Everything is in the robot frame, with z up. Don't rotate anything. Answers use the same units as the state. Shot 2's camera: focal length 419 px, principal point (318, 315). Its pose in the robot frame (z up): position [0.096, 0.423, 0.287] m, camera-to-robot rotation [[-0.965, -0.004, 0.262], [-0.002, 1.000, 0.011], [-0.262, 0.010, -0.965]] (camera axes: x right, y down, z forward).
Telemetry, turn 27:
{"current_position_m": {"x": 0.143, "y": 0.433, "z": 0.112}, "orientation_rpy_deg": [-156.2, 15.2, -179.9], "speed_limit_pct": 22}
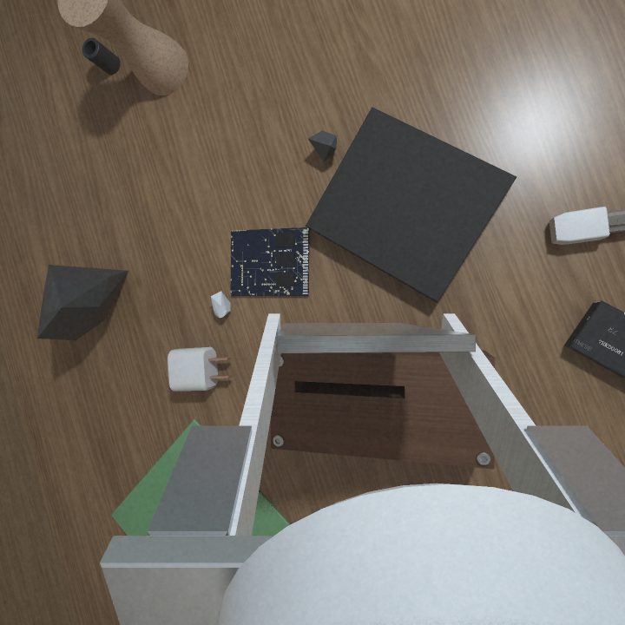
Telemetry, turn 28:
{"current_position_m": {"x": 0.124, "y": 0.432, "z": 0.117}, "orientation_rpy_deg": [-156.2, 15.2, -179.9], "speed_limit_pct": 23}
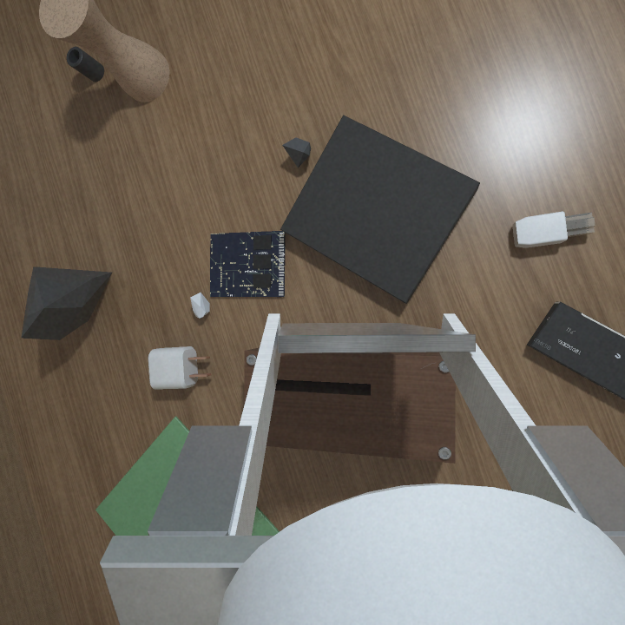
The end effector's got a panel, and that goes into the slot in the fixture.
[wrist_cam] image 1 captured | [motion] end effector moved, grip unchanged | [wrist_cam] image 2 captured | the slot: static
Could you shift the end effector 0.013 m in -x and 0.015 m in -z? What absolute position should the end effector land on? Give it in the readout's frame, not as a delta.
{"x": 0.111, "y": 0.432, "z": 0.102}
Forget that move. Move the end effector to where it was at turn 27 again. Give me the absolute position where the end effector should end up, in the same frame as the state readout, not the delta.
{"x": 0.143, "y": 0.433, "z": 0.112}
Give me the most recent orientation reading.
[-156.2, 15.2, -179.9]
